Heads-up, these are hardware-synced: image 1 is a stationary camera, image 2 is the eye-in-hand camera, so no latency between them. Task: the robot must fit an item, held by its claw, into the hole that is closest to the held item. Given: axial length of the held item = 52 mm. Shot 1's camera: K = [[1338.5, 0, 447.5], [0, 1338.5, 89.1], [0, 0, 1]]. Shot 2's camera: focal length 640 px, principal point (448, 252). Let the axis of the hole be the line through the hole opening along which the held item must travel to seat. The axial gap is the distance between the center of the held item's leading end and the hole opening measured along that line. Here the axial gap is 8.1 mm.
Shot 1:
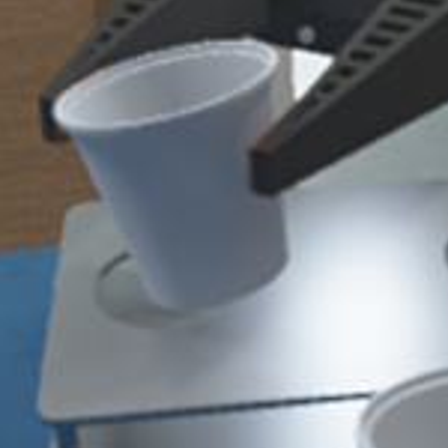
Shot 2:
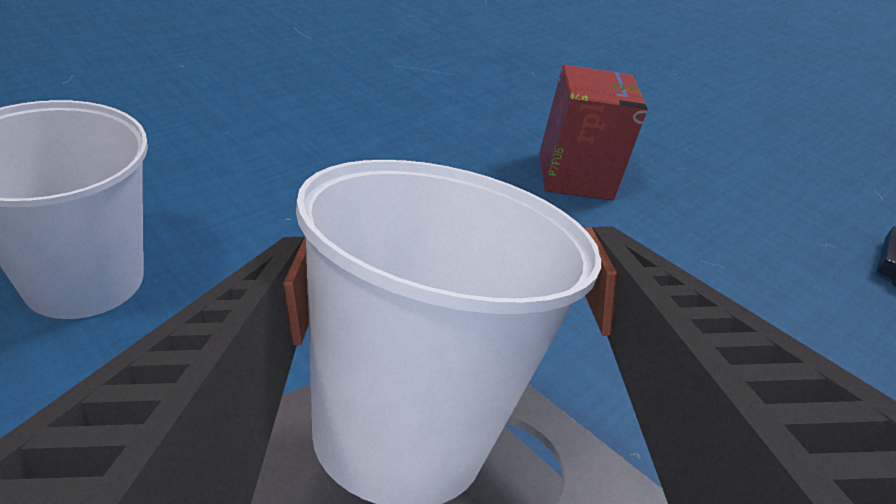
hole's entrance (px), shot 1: (171, 282)
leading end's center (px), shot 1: (219, 272)
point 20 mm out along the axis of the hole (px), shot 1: (165, 217)
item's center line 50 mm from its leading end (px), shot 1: (168, 88)
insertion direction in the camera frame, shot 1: [-0.03, 0.88, 0.47]
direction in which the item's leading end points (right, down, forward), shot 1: [0.18, 0.92, 0.34]
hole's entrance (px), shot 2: (472, 469)
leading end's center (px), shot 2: (398, 438)
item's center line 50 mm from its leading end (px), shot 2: (450, 226)
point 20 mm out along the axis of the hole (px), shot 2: (470, 392)
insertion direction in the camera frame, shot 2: [0.03, 0.91, 0.42]
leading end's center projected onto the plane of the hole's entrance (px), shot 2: (401, 468)
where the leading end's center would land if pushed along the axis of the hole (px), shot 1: (221, 298)
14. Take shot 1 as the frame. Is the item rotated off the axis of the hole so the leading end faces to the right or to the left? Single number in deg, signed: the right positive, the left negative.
10
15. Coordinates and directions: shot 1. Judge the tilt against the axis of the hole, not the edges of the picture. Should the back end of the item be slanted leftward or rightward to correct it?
It should be slanted rightward.
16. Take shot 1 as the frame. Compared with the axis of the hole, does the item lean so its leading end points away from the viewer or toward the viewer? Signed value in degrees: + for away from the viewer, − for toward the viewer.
-10
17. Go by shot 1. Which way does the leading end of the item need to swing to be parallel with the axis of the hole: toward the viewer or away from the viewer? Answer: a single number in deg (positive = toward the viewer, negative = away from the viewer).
-10
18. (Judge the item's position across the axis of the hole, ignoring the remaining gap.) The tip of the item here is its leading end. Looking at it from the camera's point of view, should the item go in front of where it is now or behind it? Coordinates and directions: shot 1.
behind
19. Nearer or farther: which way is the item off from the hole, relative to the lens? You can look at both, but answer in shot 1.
Nearer
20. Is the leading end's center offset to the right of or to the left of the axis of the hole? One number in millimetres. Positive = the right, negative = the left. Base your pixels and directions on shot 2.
-15.1
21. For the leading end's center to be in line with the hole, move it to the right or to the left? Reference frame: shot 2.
right
